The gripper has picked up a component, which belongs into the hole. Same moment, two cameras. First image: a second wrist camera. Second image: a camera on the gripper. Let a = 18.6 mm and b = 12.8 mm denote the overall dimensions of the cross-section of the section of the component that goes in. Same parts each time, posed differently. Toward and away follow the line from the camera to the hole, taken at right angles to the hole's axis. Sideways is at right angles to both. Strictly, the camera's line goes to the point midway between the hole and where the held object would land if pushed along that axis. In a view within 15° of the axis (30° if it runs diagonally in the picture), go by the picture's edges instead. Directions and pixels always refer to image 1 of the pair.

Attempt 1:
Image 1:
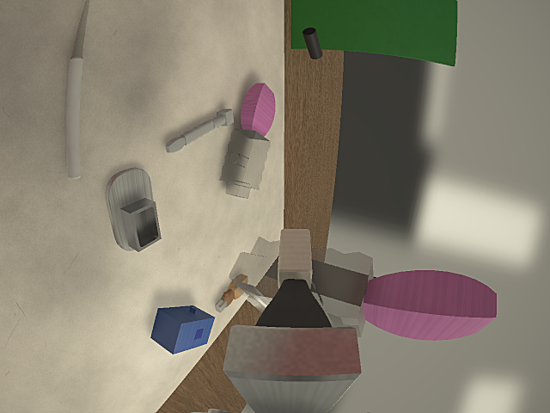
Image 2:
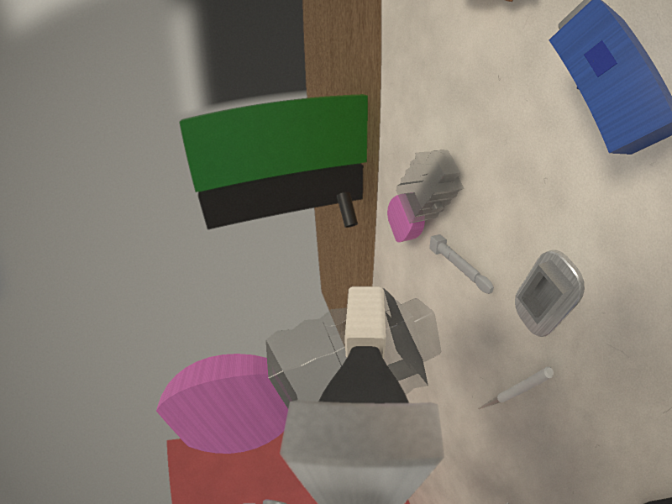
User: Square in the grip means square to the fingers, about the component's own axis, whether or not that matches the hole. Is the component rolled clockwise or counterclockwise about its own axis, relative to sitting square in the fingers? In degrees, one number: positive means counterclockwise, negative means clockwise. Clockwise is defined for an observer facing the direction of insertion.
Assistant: 17
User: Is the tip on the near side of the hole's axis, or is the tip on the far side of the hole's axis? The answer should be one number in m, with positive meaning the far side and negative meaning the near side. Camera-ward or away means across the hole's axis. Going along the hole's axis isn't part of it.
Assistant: 0.0072
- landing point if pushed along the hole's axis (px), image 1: [154, 233]
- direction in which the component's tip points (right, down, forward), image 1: [-0.87, -0.07, 0.49]
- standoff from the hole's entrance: 0.0602 m

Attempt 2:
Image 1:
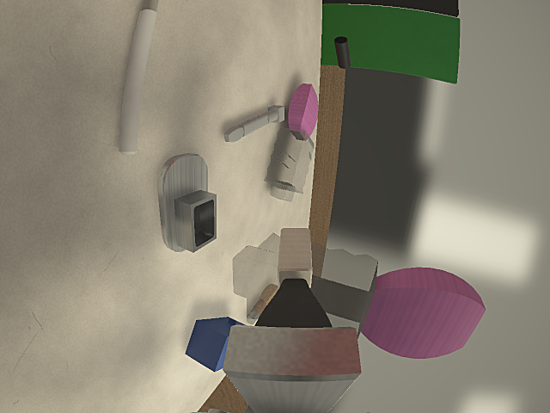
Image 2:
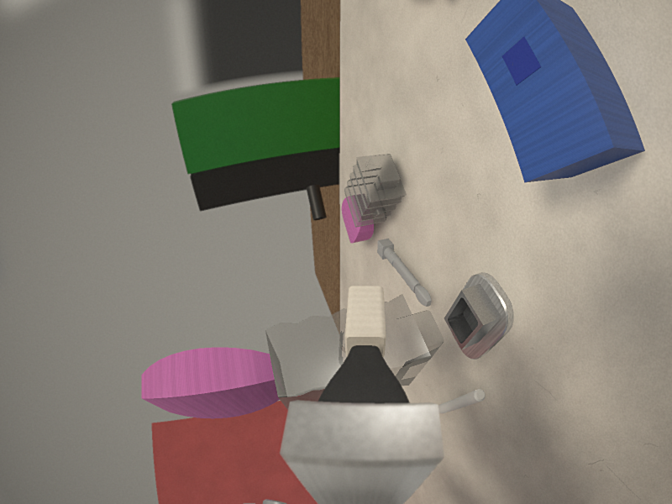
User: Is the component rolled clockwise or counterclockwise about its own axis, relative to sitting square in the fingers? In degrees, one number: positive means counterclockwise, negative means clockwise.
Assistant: -16
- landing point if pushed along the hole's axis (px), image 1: [198, 251]
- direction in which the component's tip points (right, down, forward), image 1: [-0.92, -0.18, 0.35]
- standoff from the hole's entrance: 0.0233 m
